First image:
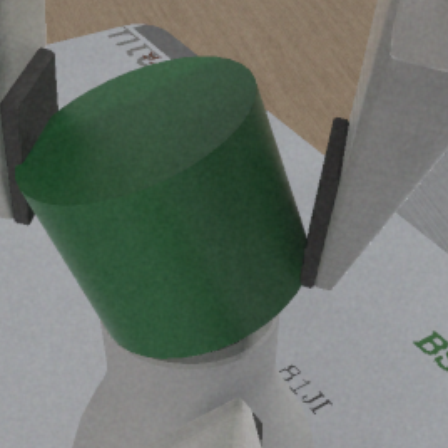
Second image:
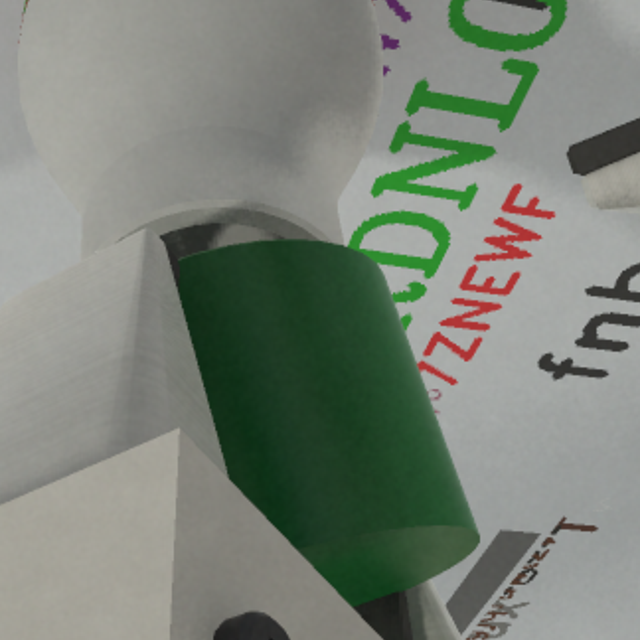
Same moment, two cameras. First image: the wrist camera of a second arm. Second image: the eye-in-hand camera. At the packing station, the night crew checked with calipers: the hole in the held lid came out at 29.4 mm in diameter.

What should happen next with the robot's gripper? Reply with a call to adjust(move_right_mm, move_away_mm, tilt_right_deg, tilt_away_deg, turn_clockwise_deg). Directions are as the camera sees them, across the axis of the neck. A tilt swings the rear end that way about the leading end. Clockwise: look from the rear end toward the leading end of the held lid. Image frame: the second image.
adjust(-0.5, 3.7, -11, -18, 0)
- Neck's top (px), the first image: [190, 300]
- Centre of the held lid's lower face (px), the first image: [205, 280]
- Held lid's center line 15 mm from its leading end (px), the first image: [165, 194]
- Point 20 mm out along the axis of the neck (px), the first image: [186, 190]
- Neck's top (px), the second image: [215, 308]
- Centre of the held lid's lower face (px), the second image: [222, 330]
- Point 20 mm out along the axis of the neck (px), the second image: [225, 471]
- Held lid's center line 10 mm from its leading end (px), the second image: [248, 427]
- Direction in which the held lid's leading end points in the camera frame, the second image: [-0.24, -0.85, 0.47]
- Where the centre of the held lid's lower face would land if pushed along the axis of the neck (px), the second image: [219, 282]
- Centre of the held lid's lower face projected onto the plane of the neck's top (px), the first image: [206, 313]
